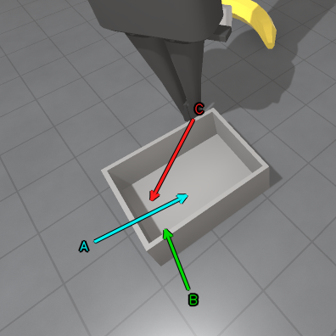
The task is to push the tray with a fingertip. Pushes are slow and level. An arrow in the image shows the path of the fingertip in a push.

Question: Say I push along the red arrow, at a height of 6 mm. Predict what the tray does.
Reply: It slides, and turns counterclockwise by about 20° (seen from above).
